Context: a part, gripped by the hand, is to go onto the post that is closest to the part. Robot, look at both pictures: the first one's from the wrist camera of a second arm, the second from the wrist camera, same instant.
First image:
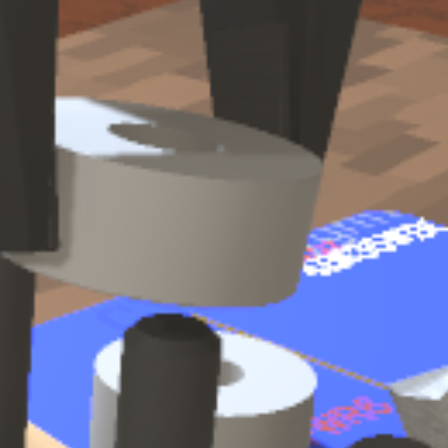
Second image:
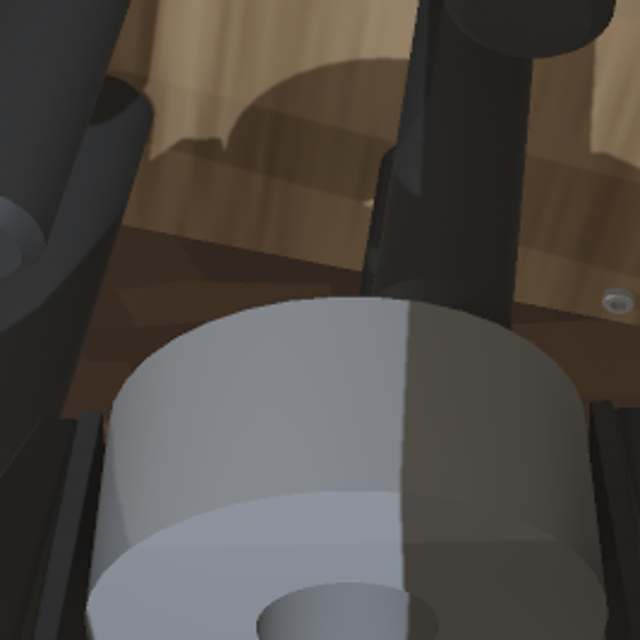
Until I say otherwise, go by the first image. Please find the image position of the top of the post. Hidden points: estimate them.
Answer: [173, 327]
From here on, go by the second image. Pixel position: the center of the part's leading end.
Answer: [348, 434]
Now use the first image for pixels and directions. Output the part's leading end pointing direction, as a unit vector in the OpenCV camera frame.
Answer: [-0.15, 0.93, 0.33]
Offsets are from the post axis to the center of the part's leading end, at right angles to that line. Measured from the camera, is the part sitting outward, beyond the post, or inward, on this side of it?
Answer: Inward
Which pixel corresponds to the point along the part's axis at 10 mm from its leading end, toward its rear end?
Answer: [154, 182]
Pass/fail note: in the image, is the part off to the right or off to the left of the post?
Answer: Off to the left
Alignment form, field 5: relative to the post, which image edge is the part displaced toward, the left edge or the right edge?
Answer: Left edge
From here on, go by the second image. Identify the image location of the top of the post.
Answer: [438, 338]
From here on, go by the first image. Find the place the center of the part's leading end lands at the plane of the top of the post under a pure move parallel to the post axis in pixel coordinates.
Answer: [133, 336]
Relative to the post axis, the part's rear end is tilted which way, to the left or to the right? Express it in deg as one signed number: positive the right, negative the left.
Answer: +6
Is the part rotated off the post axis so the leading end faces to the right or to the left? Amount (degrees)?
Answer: 6 degrees left
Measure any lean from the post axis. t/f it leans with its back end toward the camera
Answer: false
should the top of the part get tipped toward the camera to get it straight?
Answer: yes
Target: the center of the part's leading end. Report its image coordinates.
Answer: [140, 259]
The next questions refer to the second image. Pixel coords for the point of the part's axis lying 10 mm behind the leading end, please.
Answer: [347, 552]
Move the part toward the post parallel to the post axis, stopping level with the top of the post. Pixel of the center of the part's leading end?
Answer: [365, 326]
